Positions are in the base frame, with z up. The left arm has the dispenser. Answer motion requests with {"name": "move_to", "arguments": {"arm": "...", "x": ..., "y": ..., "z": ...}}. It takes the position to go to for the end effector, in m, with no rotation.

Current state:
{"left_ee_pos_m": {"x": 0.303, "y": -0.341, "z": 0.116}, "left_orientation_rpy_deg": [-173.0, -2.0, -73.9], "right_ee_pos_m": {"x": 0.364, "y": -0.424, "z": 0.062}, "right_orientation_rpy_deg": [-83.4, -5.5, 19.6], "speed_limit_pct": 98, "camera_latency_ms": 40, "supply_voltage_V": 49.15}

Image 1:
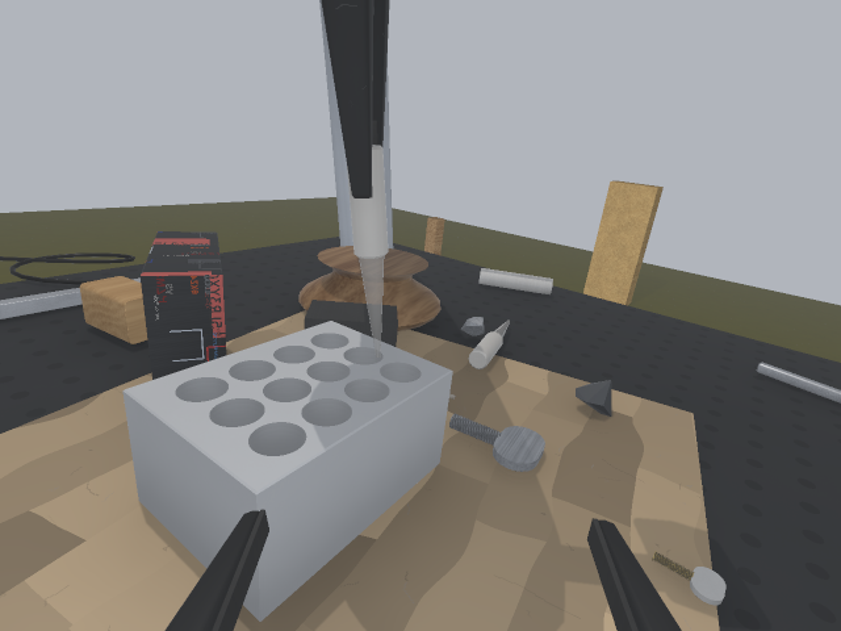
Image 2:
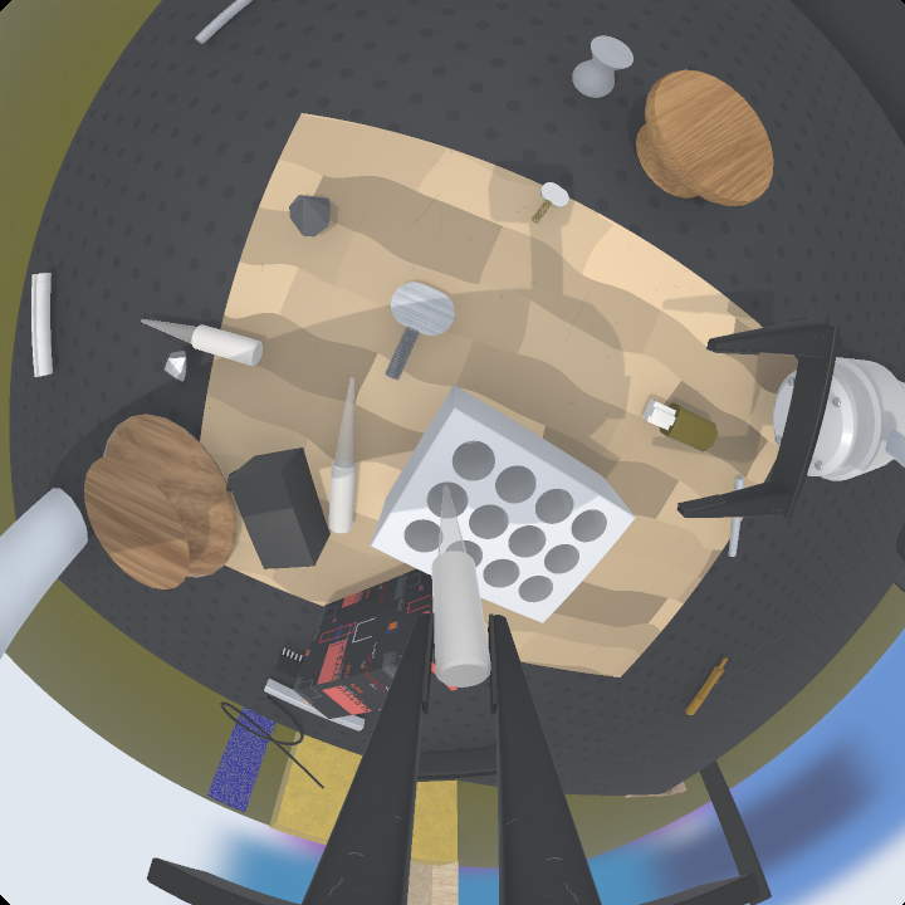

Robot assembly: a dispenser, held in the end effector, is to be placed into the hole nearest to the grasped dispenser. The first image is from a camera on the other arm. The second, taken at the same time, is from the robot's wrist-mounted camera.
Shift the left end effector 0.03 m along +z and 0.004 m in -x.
{"name": "move_to", "arguments": {"arm": "left", "x": 0.299, "y": -0.341, "z": 0.146}}
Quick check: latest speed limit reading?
98%
